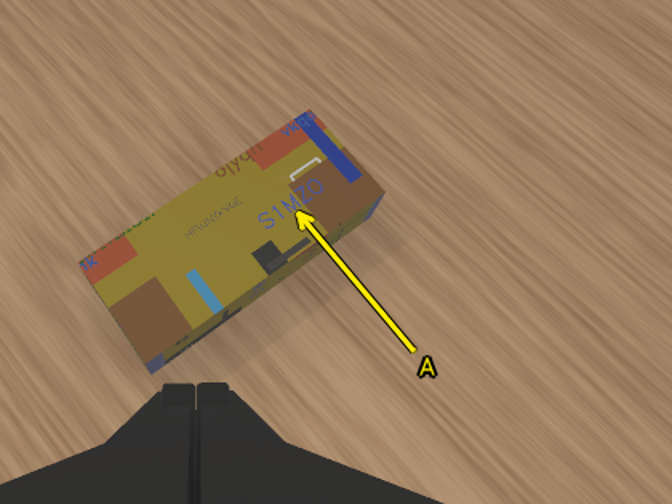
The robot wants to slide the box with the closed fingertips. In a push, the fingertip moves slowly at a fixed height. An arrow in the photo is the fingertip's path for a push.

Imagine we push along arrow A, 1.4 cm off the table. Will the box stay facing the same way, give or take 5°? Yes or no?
No
